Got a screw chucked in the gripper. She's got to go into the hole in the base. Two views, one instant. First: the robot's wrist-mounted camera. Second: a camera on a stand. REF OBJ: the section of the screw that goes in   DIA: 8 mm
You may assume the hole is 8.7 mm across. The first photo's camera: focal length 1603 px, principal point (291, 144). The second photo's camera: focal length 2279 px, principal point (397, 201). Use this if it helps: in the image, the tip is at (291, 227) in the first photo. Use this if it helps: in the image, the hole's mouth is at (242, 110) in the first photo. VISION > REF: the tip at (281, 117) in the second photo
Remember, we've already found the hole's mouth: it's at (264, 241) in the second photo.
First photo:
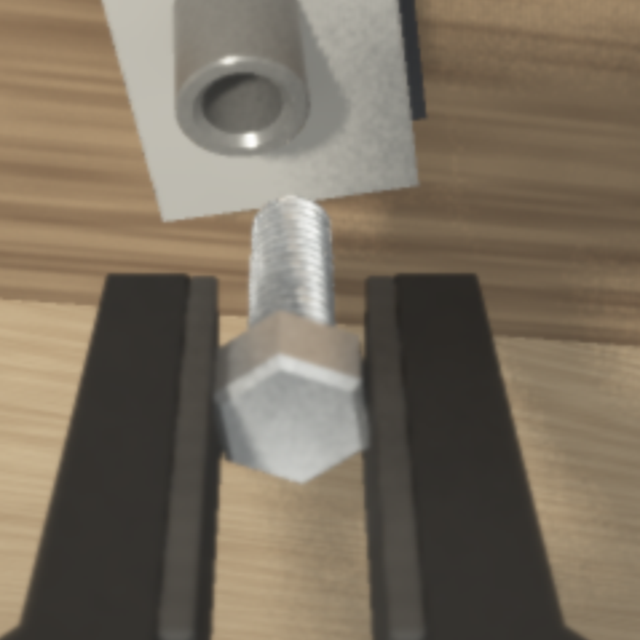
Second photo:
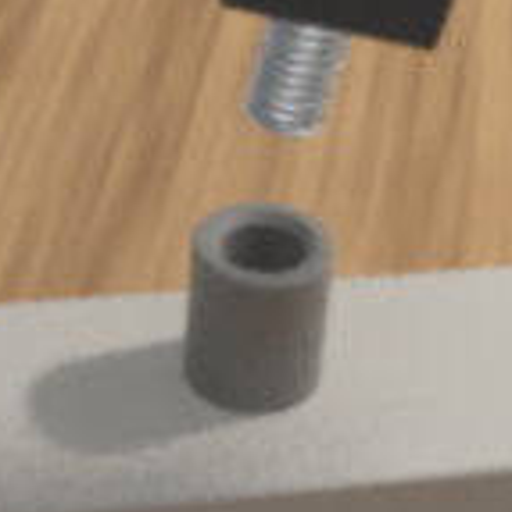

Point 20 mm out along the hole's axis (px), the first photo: (252, 248)
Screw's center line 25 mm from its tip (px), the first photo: (291, 395)
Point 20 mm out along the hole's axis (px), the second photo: (279, 71)
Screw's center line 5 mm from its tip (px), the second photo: (295, 72)
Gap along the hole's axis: 17.4 mm
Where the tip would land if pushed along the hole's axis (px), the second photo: (267, 265)
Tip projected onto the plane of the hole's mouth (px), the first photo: (280, 108)
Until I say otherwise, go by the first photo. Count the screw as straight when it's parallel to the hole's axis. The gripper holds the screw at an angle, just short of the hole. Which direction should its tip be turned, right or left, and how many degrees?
Left, 3 degrees
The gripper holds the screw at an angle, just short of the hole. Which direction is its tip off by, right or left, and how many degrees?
Right, 3 degrees
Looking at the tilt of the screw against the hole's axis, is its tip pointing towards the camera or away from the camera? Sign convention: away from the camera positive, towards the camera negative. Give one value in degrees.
12
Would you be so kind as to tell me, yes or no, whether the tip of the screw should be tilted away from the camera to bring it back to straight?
No
